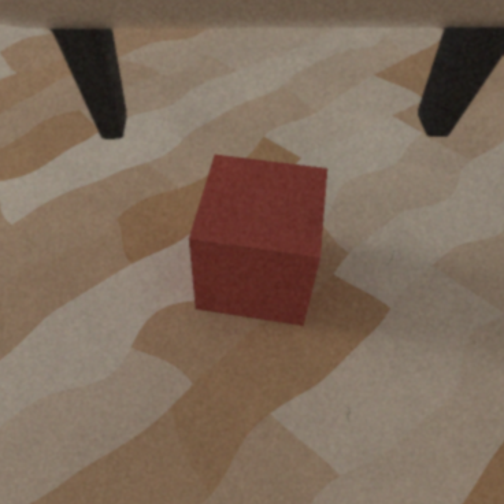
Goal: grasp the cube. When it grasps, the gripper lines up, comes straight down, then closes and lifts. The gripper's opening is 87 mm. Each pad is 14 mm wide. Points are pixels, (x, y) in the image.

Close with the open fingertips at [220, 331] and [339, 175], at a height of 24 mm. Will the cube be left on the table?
No.
